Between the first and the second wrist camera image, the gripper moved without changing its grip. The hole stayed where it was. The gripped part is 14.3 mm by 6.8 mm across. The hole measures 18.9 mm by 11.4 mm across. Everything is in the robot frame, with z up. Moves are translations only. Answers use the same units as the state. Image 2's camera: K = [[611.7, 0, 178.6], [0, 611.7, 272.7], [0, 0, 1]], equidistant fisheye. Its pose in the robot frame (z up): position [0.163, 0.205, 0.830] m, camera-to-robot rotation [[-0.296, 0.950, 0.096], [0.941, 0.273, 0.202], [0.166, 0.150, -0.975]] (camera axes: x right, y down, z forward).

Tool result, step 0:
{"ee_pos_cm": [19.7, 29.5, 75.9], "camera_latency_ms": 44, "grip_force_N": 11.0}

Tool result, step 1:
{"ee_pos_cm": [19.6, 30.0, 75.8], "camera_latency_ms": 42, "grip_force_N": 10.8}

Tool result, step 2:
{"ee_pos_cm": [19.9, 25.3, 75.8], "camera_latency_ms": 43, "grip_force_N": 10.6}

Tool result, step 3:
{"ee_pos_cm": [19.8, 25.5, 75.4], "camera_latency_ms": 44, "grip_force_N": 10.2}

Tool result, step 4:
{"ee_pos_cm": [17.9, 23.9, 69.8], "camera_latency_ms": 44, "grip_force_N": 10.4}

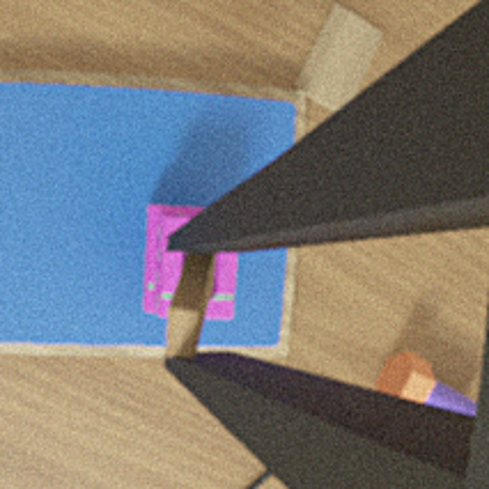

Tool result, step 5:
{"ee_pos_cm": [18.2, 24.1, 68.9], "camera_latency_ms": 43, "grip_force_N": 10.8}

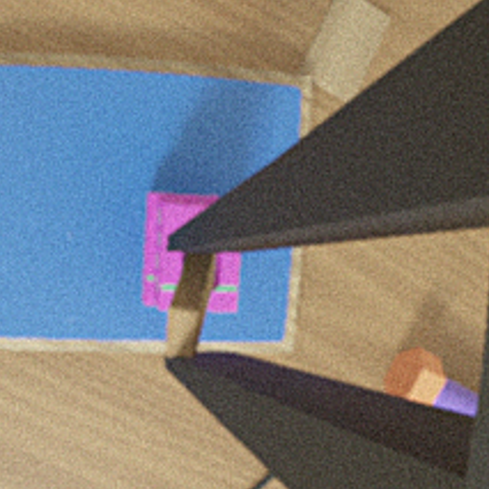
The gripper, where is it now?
[18.2, 24.1, 68.9]

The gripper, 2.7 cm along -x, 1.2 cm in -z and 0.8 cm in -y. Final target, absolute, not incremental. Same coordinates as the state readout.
[15.5, 23.3, 67.7]
